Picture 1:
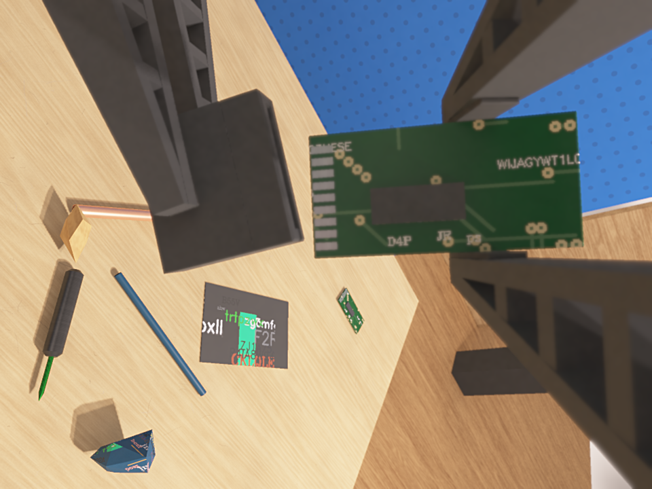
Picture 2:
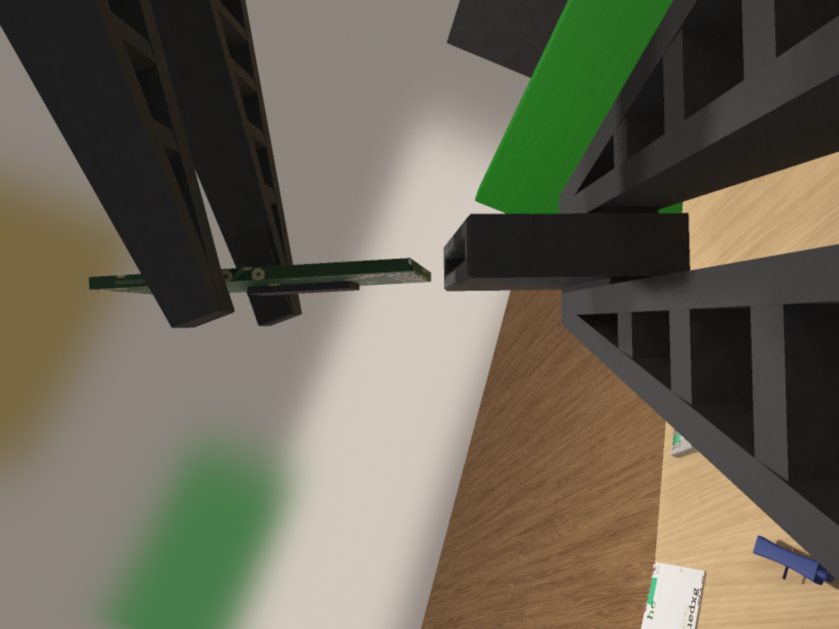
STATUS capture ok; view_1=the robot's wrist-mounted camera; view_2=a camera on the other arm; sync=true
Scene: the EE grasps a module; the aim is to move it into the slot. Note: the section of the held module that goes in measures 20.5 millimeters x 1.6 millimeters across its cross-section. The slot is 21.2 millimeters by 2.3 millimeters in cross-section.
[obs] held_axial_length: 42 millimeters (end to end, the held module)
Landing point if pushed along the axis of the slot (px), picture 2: [448, 271]
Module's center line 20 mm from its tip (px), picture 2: [280, 279]
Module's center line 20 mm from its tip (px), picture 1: [433, 189]
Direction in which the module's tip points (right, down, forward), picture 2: [0.99, -0.05, -0.12]
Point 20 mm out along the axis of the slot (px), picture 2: [291, 260]
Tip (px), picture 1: [312, 197]
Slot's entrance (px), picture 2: [453, 259]
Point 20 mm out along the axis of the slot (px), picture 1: [399, 133]
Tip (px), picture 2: [423, 271]
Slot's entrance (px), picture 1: [282, 166]
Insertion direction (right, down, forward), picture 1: [-0.95, 0.24, 0.21]
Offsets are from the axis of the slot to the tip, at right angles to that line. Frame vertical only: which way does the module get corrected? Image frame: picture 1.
Toward the top
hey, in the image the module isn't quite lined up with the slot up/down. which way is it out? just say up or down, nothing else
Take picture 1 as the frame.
down
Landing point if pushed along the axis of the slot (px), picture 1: [293, 202]
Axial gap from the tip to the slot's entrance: 3 mm
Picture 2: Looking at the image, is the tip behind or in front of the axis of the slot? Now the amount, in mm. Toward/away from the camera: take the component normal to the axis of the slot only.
6 mm behind
